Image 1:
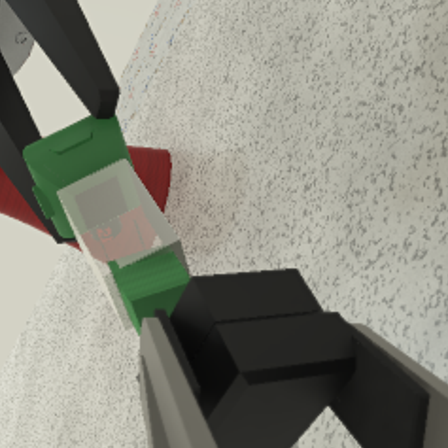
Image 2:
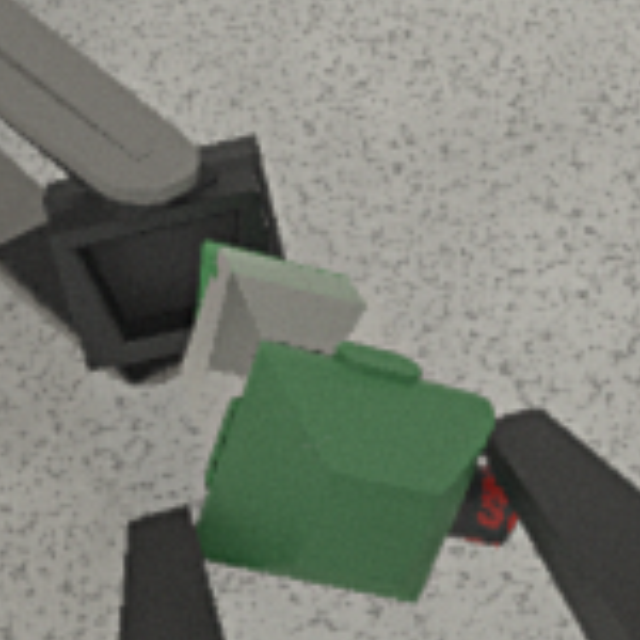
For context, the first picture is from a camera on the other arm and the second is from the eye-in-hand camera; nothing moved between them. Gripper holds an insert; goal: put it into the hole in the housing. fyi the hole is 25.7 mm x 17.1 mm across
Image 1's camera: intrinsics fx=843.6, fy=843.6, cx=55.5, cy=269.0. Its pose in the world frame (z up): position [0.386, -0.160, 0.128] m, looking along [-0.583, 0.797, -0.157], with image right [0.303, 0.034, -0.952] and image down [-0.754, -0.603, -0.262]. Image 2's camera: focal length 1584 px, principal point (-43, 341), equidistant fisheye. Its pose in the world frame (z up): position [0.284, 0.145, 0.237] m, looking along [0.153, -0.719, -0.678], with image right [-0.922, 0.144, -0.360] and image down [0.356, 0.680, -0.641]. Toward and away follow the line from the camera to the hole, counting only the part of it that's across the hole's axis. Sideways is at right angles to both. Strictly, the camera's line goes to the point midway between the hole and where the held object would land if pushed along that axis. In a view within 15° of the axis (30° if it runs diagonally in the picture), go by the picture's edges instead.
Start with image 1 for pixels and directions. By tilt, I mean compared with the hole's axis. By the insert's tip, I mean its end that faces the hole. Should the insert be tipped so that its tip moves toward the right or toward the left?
Its tip should move toward the left.

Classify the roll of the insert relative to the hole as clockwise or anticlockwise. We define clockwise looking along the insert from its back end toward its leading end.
Clockwise

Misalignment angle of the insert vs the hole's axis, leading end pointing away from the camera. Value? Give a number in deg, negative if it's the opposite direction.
-6

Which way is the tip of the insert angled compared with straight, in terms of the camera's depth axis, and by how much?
Toward the camera, 6°

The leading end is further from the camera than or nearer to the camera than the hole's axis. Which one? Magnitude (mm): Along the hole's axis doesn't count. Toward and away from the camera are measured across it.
Further, 11.2 mm

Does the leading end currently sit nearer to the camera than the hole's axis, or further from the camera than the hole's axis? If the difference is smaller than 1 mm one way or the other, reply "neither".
Further

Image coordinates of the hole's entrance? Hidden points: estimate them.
(213, 325)

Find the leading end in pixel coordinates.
(168, 315)

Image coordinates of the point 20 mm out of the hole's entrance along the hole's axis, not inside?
(175, 252)

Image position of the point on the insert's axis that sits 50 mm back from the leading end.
(90, 184)

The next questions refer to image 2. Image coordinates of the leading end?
(260, 301)

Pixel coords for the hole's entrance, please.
(170, 282)

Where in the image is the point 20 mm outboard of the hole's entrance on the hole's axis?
(170, 337)

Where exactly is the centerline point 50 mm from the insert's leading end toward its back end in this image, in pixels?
(334, 459)

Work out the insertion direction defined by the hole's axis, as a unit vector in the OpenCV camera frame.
[0.12, -0.42, 0.90]

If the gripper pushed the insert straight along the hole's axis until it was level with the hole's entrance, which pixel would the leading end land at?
(256, 267)

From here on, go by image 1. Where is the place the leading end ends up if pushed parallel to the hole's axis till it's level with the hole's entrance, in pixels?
(192, 363)
